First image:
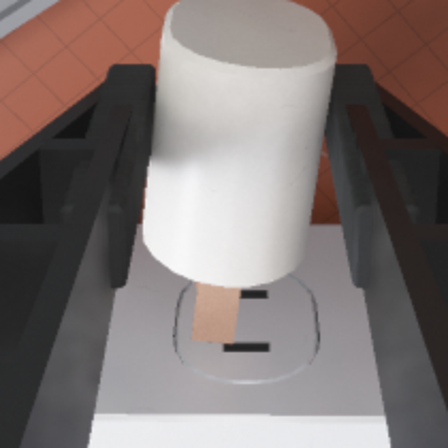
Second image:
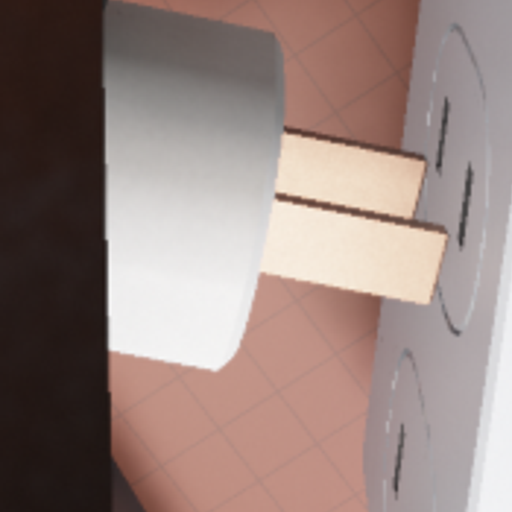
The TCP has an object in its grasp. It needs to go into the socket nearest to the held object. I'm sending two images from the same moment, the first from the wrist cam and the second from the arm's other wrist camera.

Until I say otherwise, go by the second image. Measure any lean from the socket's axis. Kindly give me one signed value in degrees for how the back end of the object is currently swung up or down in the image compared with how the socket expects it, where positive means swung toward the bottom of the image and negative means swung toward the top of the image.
-6.1°
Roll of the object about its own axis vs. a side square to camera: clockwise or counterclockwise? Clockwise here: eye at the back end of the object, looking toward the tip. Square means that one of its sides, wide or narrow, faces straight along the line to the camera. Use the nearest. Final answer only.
clockwise
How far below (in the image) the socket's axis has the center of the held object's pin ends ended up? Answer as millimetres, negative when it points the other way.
+4.8
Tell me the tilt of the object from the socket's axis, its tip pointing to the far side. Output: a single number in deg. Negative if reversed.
+2.9
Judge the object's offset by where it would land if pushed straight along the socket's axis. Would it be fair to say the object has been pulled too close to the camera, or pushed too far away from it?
pushed
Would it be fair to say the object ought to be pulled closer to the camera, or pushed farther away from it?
pulled
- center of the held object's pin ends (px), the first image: (213, 313)
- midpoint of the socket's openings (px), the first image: (246, 319)
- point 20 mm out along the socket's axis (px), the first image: (246, 208)
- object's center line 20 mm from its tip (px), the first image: (227, 201)
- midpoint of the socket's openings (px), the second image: (453, 169)
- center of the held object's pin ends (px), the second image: (430, 225)
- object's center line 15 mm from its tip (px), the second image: (263, 192)
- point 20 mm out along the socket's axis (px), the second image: (225, 149)
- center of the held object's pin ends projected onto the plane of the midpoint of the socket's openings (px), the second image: (446, 227)
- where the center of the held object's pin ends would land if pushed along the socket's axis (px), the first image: (213, 321)
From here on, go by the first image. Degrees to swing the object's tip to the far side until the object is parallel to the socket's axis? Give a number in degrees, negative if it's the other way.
+0.1
